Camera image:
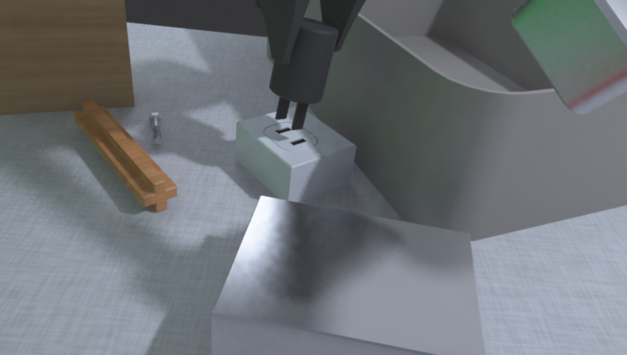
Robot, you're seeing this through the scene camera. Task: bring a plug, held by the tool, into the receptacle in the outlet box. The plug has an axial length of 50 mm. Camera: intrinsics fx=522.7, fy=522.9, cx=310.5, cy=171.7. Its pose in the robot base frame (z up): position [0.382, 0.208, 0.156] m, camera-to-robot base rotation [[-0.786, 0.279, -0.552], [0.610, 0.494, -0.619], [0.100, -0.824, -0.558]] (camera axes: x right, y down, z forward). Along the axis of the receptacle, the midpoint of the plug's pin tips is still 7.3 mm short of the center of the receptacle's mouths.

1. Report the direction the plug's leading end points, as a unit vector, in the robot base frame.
[0.18, 0.03, -0.98]
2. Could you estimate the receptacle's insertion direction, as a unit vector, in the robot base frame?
[0.00, 0.00, -1.00]
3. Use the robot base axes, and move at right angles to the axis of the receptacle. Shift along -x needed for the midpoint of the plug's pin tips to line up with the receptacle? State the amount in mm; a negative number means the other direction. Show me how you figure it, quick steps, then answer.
Move right ≈ 1.6 mm, along [-0.78, 0.62, 0.00]
Move farther from the camera ≈ 1.4 mm, along [-0.62, -0.78, 0.00]
x: 1.6 × -0.78 + 1.4 × -0.62 = -2.1 mm
So: 2.1
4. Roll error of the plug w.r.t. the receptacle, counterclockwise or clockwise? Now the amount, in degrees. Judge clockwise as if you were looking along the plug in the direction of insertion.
3 deg counterclockwise
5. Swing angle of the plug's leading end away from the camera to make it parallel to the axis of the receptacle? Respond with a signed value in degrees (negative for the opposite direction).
8
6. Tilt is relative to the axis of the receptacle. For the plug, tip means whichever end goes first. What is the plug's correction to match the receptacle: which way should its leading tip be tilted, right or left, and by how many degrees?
Right, 7 degrees
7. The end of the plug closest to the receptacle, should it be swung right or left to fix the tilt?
It should be swung right.
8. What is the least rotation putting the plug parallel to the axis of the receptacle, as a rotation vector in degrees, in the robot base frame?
[-2, 11, 0]
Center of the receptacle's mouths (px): (290, 136)
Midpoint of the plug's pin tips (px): (288, 124)
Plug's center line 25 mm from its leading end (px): (299, 76)
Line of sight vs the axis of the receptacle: 60 deg
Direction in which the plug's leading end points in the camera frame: [-0.22, 0.88, 0.43]
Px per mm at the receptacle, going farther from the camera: 1.0
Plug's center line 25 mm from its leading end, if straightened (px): (292, 77)
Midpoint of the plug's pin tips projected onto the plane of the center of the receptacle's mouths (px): (287, 137)
